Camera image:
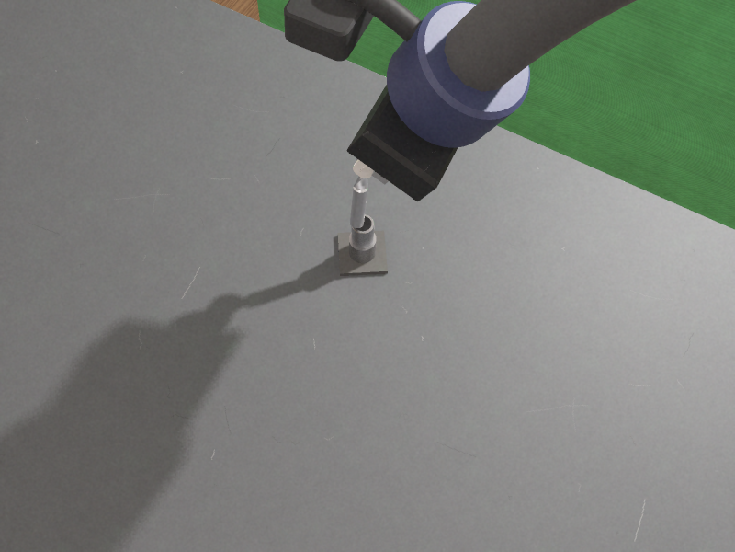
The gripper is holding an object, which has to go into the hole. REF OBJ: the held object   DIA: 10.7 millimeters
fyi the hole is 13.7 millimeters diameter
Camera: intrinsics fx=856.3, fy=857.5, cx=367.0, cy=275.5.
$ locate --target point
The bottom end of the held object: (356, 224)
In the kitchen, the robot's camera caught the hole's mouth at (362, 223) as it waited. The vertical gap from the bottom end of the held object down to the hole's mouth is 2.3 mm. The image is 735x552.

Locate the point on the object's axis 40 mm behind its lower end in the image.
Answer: (360, 185)

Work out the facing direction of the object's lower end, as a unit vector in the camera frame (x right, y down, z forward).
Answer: [-0.09, 0.65, 0.75]

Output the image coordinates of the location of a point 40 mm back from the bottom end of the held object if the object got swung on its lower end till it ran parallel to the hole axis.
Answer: (356, 194)

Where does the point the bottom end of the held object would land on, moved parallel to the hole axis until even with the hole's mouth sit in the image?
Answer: (356, 225)

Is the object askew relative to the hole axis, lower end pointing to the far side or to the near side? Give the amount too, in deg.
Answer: Near side, 12 degrees

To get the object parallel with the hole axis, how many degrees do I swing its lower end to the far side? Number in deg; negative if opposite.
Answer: 12

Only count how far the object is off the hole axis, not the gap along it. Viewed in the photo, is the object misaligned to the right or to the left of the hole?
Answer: Left

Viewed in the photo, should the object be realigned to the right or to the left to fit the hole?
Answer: Right

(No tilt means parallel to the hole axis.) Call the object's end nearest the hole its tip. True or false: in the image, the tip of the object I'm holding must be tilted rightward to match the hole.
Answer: True

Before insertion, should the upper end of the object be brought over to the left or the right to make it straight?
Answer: left

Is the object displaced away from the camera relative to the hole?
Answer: No

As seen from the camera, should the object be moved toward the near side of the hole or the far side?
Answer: far

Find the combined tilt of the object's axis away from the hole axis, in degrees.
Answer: 13 degrees
